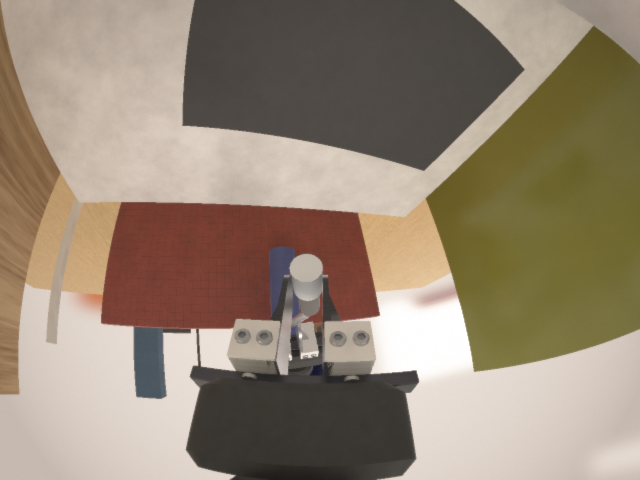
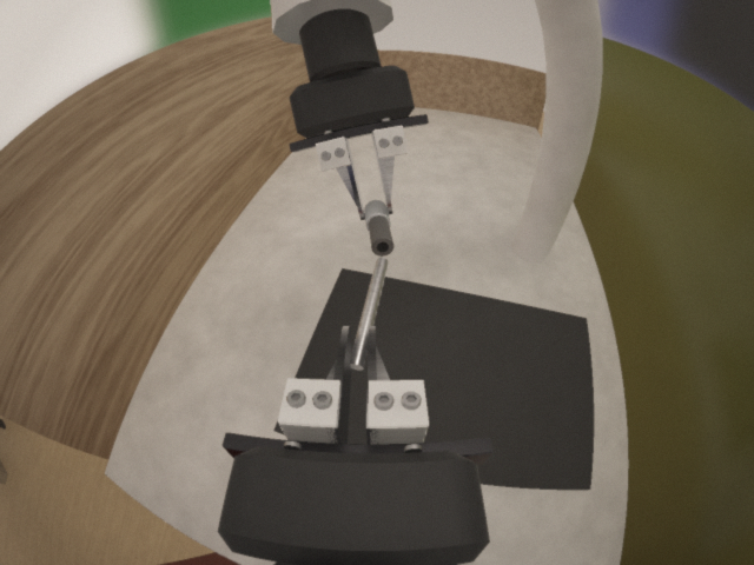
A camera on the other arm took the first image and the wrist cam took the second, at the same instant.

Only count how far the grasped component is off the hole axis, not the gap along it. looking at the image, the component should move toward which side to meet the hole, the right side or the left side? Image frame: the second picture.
the right side
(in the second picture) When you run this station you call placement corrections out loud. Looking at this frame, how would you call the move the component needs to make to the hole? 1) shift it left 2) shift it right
2
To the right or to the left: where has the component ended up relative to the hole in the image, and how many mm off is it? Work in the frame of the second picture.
To the left, 1.6 mm
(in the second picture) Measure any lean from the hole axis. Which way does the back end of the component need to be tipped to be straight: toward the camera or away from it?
The back end needs to be tipped toward the camera.
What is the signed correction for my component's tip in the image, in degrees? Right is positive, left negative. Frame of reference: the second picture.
-18°
